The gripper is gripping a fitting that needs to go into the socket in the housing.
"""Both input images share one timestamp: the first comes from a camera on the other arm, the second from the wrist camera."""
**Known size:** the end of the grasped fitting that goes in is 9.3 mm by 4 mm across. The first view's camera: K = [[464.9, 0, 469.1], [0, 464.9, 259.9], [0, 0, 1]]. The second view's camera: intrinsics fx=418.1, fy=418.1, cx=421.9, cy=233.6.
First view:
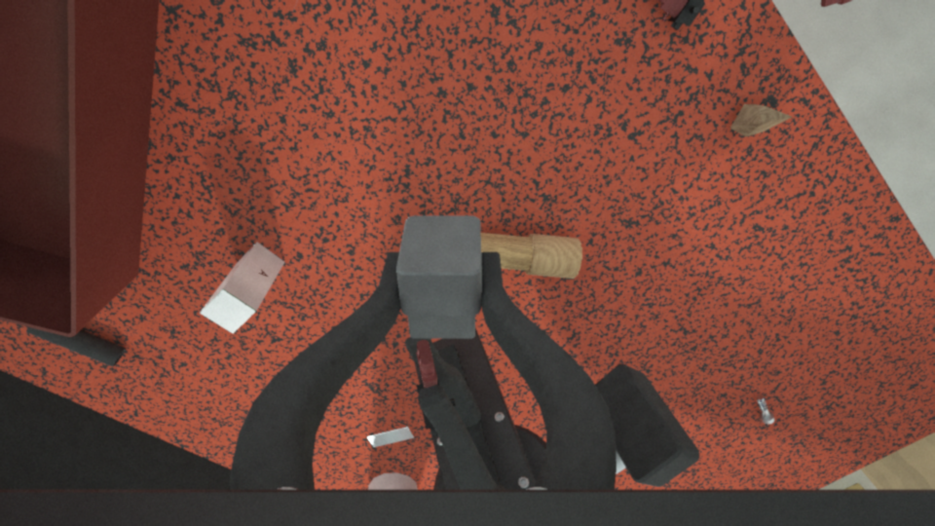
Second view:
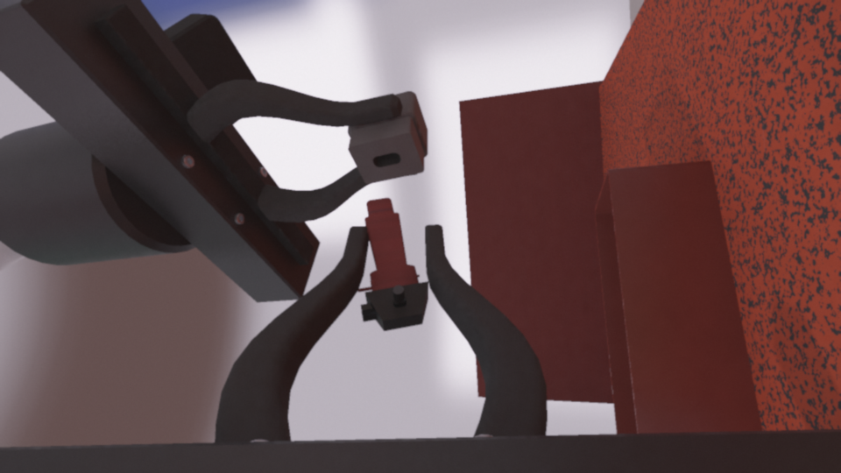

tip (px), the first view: (424,352)
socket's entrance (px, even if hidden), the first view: (444,308)
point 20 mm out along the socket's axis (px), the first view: (446,351)
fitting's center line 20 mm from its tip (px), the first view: (428,378)
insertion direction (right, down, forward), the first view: [0.00, -0.78, -0.62]
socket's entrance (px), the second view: (386,160)
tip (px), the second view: (378,202)
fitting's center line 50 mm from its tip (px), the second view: (402,317)
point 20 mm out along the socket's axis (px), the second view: (383,197)
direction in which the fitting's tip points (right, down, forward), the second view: [-0.20, -0.70, 0.68]
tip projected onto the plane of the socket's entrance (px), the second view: (381,175)
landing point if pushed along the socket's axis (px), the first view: (421,319)
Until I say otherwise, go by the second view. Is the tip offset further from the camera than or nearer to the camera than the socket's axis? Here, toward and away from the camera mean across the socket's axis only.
further
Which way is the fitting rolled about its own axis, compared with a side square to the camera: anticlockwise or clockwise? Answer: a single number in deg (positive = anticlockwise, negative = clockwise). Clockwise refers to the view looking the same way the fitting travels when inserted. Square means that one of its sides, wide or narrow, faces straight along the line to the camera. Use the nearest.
-4
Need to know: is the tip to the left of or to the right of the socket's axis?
left
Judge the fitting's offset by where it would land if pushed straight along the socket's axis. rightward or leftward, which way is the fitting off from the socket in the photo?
leftward
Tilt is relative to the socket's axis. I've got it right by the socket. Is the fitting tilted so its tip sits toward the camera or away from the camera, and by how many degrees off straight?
Tip away from the camera, 5°
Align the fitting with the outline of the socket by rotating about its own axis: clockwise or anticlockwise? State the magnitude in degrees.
anticlockwise, 16°
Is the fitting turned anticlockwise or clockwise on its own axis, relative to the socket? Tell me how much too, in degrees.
clockwise, 16°
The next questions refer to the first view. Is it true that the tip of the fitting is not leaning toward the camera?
No
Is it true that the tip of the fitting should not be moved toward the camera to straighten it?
Yes
